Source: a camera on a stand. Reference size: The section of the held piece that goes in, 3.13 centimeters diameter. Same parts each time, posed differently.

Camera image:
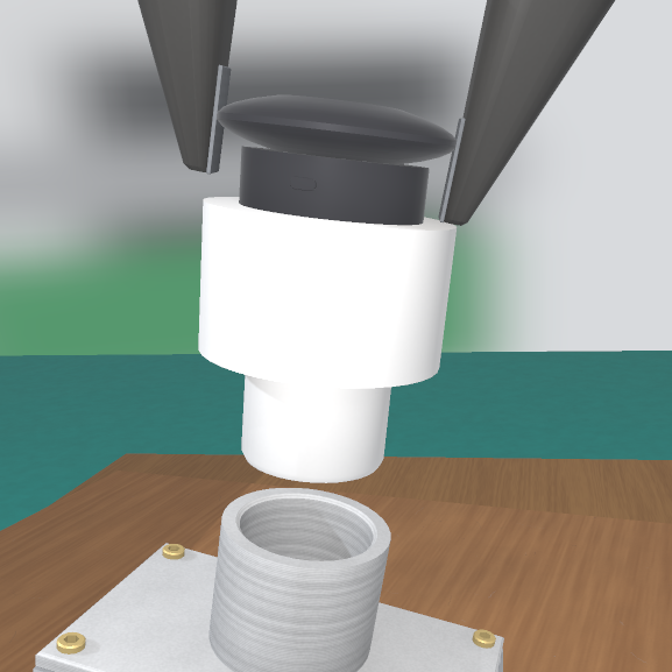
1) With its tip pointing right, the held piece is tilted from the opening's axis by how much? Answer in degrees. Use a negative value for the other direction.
4

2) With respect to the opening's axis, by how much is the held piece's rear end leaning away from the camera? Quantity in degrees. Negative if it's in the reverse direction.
2

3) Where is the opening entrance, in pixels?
(307, 524)

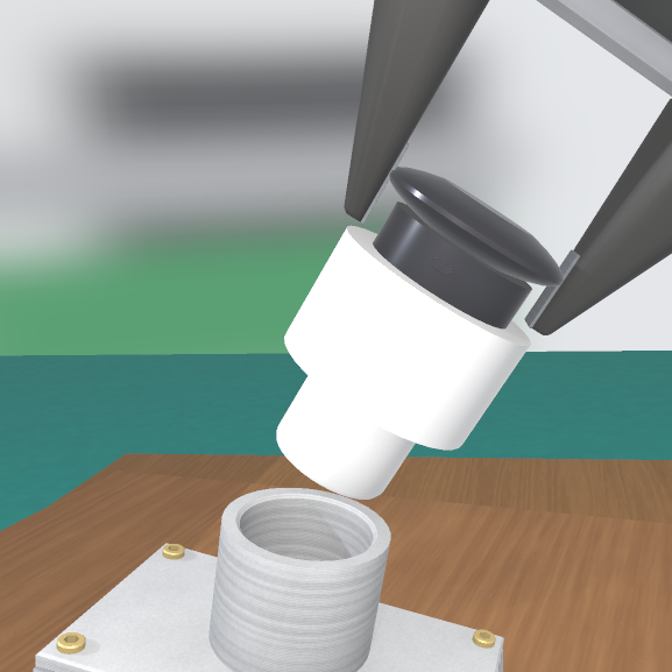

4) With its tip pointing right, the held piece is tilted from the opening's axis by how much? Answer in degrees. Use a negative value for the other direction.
-21

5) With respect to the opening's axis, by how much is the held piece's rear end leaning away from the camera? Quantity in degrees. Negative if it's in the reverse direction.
-1

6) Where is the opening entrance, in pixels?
(307, 524)

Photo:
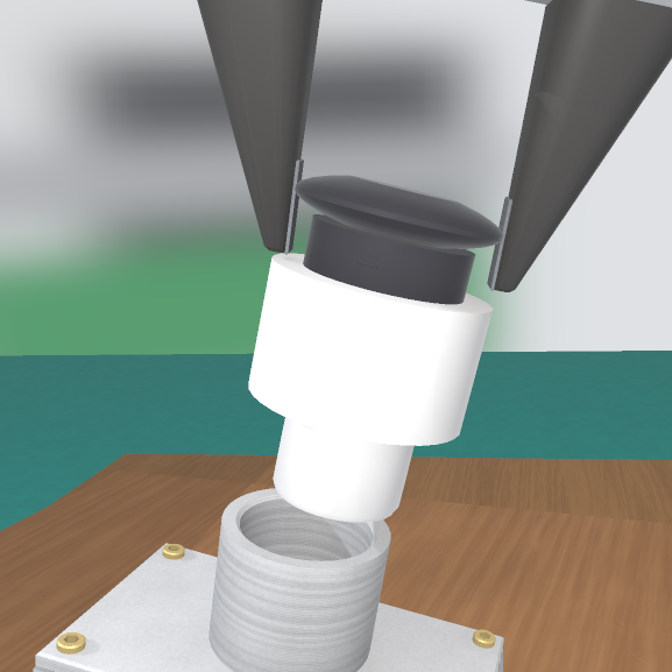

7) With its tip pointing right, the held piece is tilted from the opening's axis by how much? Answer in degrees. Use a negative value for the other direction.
-3

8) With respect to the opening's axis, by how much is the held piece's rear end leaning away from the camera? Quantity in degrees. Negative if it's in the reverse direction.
2

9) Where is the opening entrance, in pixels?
(307, 524)

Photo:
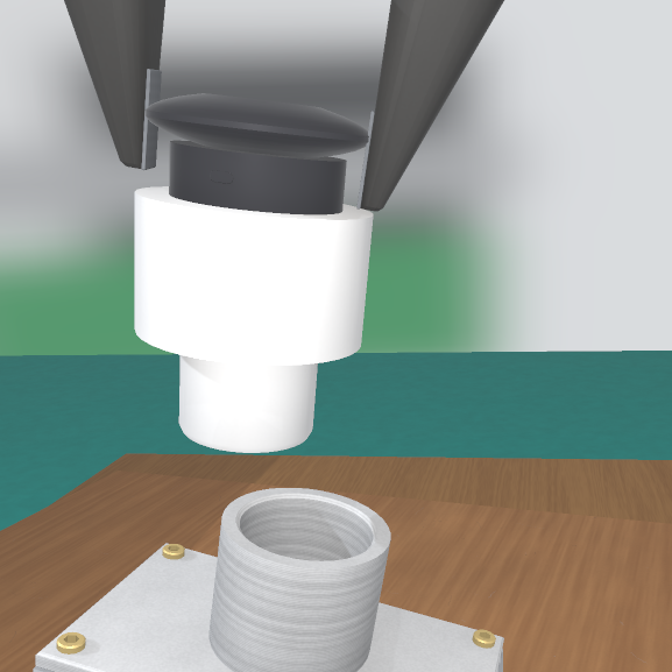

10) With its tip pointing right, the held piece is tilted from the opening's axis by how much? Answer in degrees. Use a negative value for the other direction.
4

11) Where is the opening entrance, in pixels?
(307, 524)

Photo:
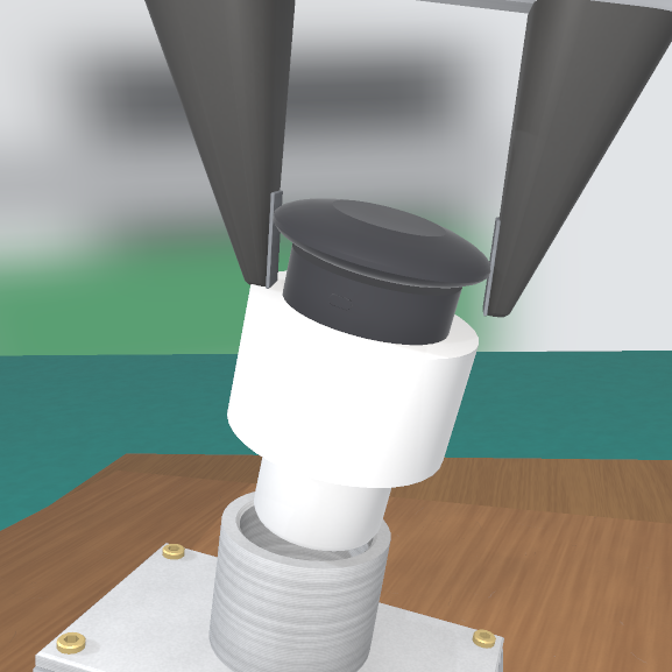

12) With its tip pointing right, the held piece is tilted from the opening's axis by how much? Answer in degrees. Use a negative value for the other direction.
-4

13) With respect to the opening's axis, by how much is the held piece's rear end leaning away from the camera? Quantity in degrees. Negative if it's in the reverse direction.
-5

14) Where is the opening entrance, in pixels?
(307, 524)

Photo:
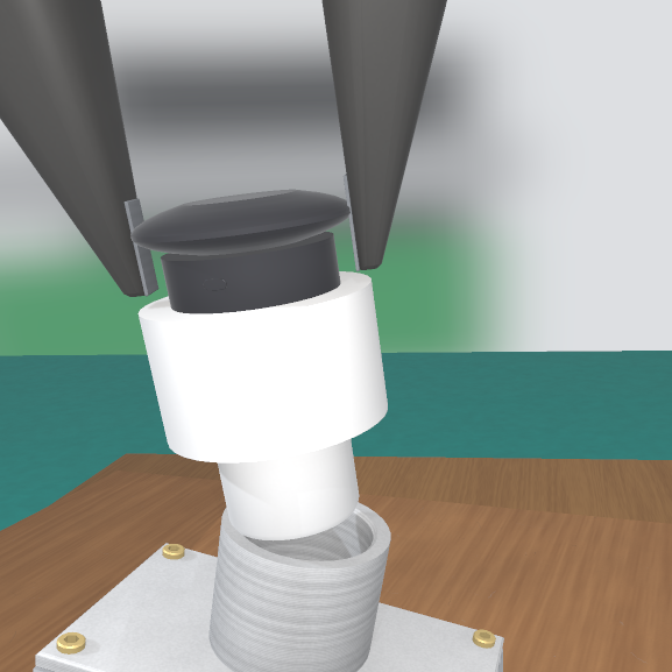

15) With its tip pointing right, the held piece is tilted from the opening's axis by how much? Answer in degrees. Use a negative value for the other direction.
17

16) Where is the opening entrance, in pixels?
(307, 524)

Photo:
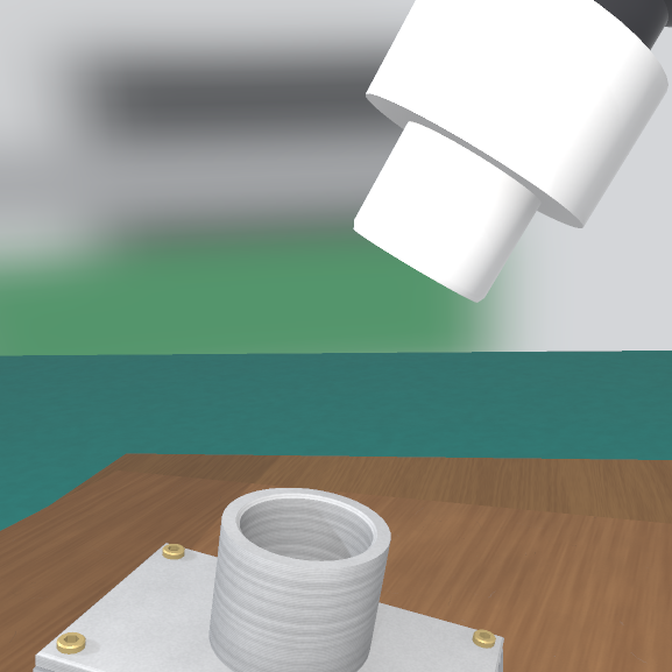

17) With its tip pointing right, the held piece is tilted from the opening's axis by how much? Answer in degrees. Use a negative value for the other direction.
-20

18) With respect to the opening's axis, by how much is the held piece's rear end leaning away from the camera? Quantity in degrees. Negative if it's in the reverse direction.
5

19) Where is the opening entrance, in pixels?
(307, 524)

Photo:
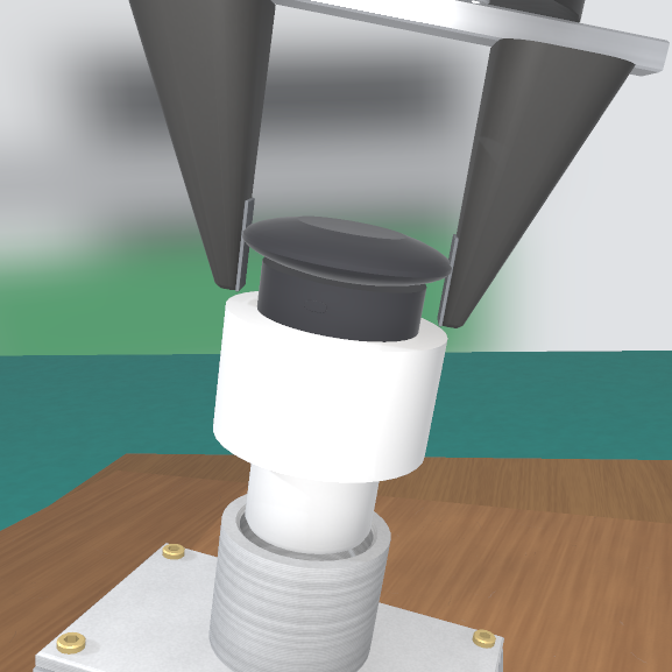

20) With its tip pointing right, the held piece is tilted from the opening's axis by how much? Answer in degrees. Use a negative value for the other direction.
0

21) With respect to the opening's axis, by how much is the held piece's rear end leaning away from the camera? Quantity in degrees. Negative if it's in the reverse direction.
0

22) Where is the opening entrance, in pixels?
(307, 524)
